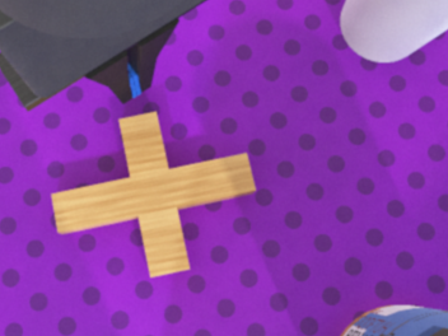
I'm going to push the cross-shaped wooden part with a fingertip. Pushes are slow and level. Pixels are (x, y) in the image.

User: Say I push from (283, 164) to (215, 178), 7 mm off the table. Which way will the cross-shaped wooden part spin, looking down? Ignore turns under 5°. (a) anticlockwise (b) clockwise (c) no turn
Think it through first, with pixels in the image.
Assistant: In the image, it goes mostly left.
The center of mass is at (153, 193).
The push's line passes through the center of mass.
Pushing left, through the center of mass, slides it with almost no turn.
Answer: c
